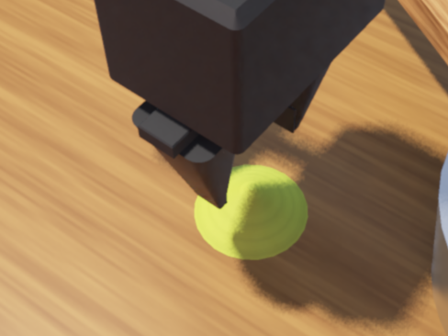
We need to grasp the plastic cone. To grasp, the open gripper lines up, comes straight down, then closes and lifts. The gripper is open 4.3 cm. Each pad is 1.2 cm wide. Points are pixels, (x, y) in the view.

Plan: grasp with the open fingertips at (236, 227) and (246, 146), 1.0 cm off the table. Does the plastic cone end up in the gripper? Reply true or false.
false
